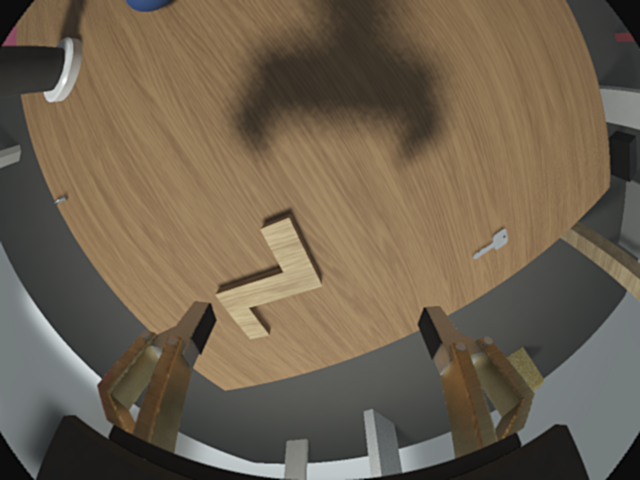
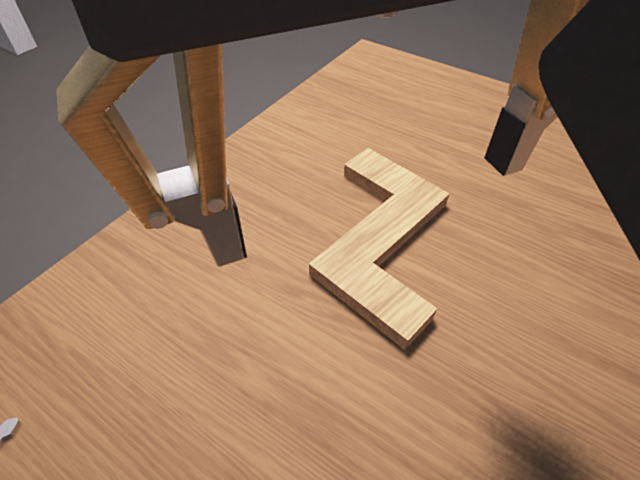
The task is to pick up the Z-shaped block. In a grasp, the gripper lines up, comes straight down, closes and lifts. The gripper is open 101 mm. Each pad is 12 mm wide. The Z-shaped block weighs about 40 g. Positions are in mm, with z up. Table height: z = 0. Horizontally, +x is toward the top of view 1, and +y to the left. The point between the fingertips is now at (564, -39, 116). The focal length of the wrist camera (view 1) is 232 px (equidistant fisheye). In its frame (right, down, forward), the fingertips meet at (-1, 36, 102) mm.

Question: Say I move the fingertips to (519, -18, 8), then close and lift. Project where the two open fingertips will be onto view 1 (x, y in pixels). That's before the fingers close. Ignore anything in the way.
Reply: (246, 269) and (349, 271)

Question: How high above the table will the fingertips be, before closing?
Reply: 8 mm

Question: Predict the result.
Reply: It's held firmly, and lifts cleanly.
